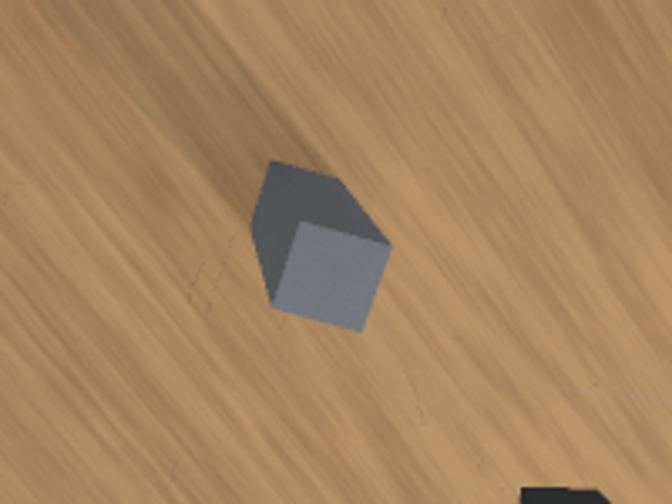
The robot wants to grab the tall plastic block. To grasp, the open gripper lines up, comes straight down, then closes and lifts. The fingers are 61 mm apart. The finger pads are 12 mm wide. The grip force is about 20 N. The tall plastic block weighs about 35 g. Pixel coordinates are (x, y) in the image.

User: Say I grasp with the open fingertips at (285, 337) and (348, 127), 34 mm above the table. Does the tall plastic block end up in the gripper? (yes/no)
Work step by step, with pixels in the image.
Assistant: Way in: clear.
The fingers overlap it by 47 mm from their tips.
Width at the pads: 21 mm
Once gripped, the pads press on it head-on.
Weight: about 35 g
Center of mass: (310, 235), 3 mm horizontally from the middle of where it's gripped
The pads can hold that.
Answer: yes
